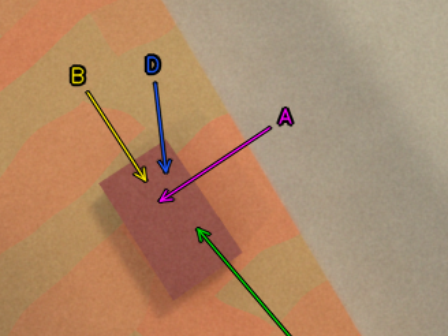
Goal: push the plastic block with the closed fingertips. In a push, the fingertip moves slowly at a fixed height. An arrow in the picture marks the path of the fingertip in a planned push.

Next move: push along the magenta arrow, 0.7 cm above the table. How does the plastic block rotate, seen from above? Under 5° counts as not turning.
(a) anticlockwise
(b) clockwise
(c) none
a
